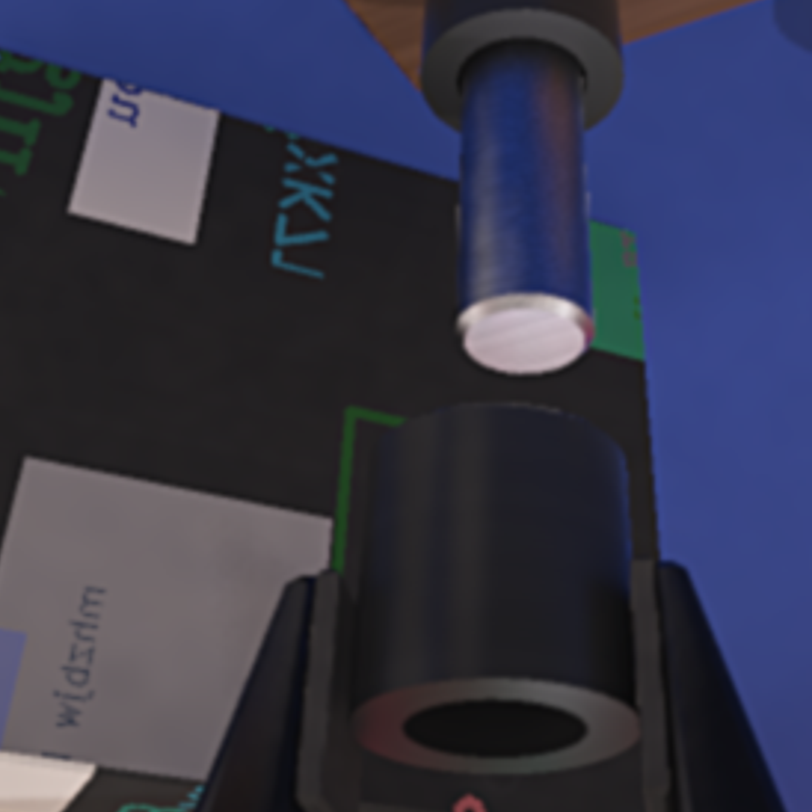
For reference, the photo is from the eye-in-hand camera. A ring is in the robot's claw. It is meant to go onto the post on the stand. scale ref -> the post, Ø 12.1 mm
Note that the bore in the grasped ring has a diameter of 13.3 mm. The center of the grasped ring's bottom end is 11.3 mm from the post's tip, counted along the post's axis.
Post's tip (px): (524, 342)
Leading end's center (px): (496, 464)
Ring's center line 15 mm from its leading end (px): (495, 654)
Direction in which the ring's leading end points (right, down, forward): [0.01, -0.74, 0.68]
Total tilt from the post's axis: 0°
